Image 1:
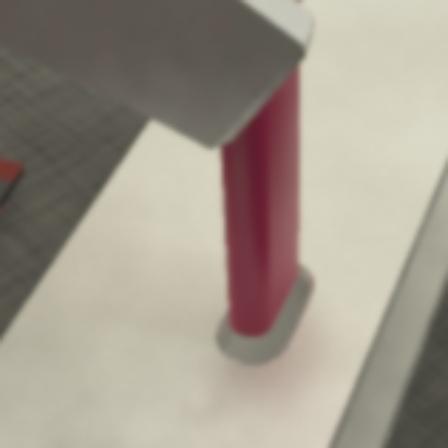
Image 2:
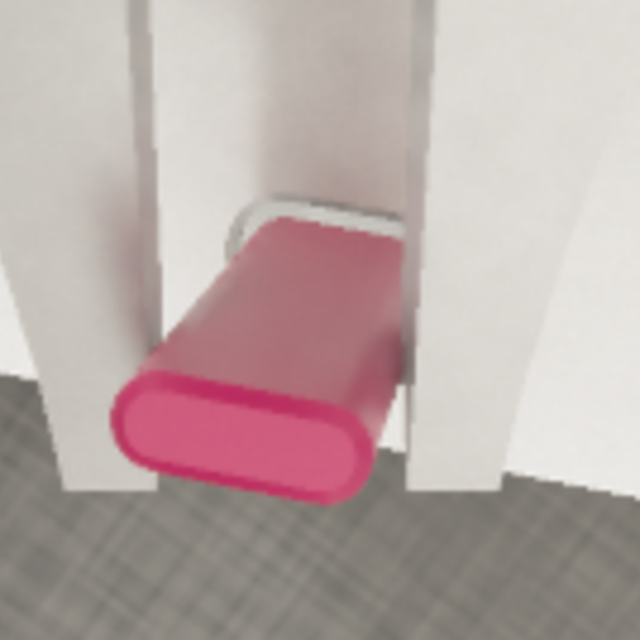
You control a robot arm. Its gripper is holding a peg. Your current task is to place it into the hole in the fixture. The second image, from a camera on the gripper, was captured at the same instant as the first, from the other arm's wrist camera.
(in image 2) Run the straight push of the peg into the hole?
Yes. It's lined up and straight, so guide it straight in.
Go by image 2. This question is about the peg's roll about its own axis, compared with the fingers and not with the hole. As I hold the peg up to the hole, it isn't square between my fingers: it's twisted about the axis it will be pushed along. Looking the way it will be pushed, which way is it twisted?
Clockwise
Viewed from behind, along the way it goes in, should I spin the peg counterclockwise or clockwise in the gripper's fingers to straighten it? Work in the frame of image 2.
counterclockwise
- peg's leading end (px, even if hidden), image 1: (264, 299)
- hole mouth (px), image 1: (266, 309)
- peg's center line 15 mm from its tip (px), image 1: (262, 203)
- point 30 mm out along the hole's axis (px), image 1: (261, 107)
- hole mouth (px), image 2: (338, 262)
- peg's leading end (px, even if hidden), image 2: (342, 262)
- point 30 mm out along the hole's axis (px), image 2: (297, 333)
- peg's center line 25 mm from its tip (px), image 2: (309, 320)
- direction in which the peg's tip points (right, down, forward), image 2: [0.10, -0.29, 0.95]
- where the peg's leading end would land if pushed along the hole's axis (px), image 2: (344, 259)
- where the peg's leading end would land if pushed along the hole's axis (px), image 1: (265, 307)
